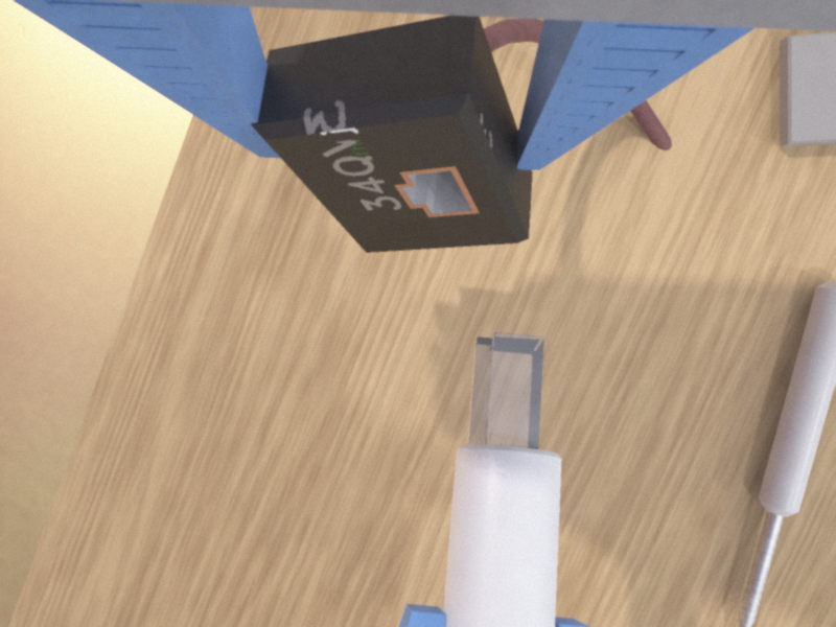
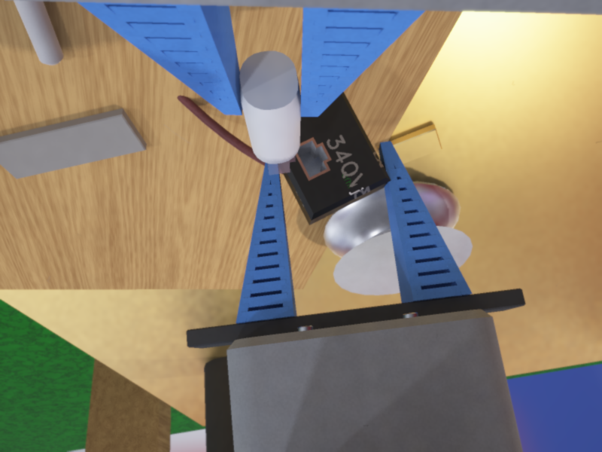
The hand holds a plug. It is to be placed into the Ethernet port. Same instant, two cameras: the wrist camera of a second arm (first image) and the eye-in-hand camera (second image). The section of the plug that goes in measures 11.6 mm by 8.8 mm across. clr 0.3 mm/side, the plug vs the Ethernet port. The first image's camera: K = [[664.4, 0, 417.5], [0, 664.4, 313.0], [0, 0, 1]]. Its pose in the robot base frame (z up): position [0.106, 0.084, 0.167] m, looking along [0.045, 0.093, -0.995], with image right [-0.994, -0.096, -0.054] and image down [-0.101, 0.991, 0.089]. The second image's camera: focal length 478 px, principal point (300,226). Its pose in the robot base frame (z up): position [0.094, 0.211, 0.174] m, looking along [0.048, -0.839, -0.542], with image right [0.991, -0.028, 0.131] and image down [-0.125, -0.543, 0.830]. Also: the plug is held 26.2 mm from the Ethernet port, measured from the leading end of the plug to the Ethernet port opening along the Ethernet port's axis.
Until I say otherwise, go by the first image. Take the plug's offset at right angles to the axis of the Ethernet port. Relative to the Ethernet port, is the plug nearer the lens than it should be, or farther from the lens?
Nearer
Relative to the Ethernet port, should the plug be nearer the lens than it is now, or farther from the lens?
Farther
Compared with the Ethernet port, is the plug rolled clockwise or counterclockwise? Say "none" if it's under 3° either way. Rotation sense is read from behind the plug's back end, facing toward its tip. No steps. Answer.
clockwise
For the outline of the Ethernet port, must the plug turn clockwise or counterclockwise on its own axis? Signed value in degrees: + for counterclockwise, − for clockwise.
19
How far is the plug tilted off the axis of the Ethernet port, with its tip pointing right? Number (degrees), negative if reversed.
0
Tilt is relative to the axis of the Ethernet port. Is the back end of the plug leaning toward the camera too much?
No
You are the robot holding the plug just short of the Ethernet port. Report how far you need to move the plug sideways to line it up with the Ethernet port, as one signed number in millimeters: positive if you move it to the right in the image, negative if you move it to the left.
-13 mm
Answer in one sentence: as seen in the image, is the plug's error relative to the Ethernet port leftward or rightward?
Its error is rightward.
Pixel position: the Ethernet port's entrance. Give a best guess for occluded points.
(441,193)
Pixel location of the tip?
(514,343)
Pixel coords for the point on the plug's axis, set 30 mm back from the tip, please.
(500,568)
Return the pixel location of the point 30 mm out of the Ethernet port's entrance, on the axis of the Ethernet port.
(421,369)
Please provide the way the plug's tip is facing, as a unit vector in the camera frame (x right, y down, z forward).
[0.10, -0.96, 0.27]
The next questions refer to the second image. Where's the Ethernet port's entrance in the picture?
(311,158)
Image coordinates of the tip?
(277,156)
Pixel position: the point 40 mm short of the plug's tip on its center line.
(270,97)
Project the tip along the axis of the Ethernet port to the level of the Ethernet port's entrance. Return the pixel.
(278,175)
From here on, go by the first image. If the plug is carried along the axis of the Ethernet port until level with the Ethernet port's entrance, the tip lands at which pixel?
(524,185)
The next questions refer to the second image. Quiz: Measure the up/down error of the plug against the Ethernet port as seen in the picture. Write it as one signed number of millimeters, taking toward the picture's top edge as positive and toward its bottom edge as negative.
-6 mm
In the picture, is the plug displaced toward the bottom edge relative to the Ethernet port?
Yes
